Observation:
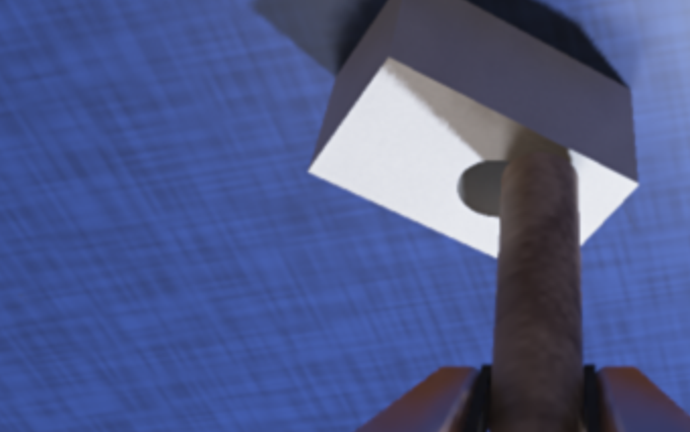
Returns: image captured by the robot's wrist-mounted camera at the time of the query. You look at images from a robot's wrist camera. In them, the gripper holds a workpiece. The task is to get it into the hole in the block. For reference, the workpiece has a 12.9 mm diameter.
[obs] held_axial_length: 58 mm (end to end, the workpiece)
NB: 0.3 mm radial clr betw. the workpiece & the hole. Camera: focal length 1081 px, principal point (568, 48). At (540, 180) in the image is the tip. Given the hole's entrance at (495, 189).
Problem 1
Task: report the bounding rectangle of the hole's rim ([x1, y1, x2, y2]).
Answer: [457, 159, 534, 217]
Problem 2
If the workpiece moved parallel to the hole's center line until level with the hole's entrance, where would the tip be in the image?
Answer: (540, 169)
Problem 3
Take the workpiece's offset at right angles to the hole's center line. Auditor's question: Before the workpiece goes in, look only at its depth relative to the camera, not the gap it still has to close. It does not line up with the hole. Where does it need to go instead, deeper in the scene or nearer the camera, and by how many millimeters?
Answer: Deeper in the scene, 5.0 mm
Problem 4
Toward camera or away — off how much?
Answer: 5.0 mm toward the camera.
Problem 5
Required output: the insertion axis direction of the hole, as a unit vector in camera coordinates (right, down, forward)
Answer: [0.00, -0.58, 0.81]
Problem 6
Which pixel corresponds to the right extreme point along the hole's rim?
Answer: (535, 191)
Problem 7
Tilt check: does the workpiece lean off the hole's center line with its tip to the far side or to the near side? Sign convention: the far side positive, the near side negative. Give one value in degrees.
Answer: -2.4
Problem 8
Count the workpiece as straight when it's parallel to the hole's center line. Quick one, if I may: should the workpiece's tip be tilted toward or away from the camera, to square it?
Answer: Away
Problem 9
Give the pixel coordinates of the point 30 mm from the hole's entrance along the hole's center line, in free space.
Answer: (484, 328)
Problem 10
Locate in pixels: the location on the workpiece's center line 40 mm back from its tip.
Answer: (537, 387)
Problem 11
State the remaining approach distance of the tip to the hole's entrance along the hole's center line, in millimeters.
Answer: 2.8 mm
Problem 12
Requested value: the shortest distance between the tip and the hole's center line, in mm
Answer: 9.0 mm
